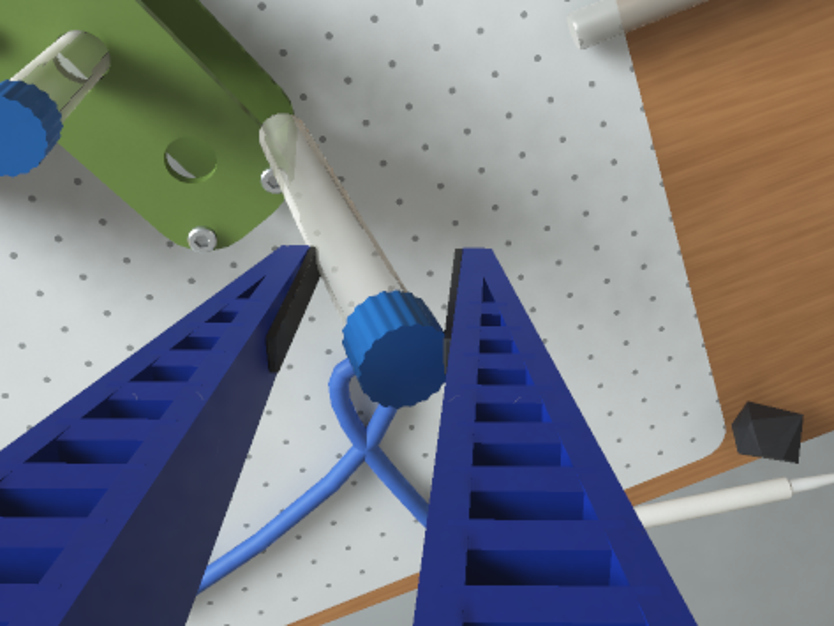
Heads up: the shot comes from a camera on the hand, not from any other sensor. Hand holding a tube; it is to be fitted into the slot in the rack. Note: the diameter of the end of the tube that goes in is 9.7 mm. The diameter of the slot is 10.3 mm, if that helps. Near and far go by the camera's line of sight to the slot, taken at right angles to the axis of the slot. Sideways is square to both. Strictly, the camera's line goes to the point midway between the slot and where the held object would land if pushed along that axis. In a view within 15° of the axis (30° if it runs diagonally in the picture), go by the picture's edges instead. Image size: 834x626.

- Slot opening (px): (190, 160)
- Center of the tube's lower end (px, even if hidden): (282, 134)
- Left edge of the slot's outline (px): (164, 153)
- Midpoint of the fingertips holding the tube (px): (387, 262)
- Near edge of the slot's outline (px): (195, 137)
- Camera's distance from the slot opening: 19.5 cm
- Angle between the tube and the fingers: 22 degrees
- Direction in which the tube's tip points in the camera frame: [-0.39, -0.43, 0.81]
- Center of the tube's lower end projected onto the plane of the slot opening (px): (283, 128)
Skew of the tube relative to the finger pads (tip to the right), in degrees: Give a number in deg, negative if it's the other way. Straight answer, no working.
-22
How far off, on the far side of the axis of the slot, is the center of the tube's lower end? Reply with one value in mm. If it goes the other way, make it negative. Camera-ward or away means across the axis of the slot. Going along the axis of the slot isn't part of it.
-11.9
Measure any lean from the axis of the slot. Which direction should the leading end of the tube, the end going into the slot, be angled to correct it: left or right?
right
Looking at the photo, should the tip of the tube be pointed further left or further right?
It should be pointed further right.
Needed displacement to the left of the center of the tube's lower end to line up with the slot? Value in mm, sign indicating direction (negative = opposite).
16.2
